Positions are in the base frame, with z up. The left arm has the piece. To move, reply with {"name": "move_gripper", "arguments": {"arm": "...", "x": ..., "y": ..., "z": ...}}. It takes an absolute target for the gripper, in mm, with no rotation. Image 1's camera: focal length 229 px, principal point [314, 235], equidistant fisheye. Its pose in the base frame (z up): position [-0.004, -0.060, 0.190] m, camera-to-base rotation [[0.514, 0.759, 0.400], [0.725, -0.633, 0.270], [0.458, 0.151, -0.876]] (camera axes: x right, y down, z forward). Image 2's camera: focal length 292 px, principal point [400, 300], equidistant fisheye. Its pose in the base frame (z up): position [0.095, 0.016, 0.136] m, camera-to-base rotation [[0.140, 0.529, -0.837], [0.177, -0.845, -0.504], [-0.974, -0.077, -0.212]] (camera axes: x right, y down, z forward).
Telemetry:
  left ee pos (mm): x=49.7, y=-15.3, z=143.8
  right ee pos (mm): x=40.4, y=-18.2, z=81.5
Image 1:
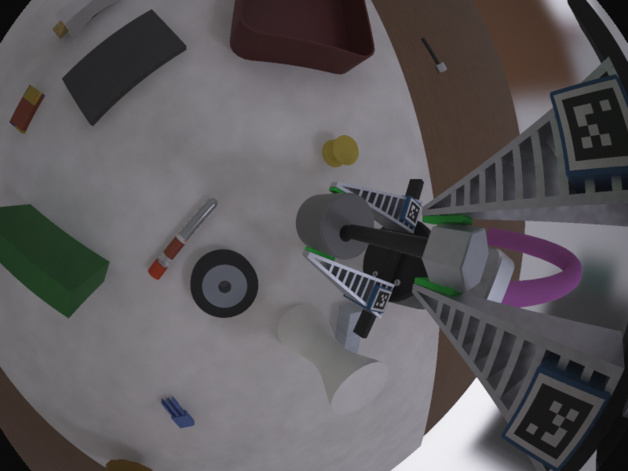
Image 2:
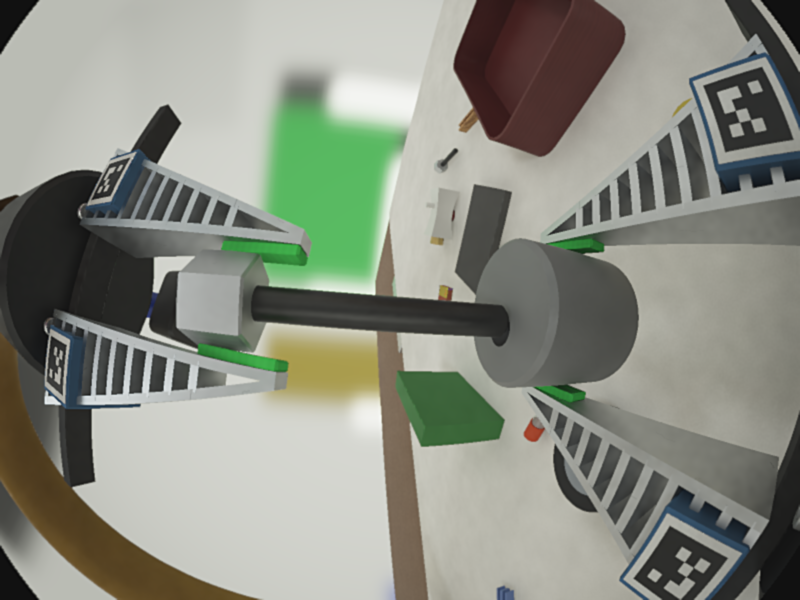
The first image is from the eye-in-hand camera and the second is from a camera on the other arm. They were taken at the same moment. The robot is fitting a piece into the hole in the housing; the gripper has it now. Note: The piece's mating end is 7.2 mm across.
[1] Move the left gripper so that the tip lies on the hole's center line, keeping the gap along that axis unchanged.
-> {"name": "move_gripper", "arguments": {"arm": "left", "x": 49.1, "y": -17.6, "z": 143.8}}
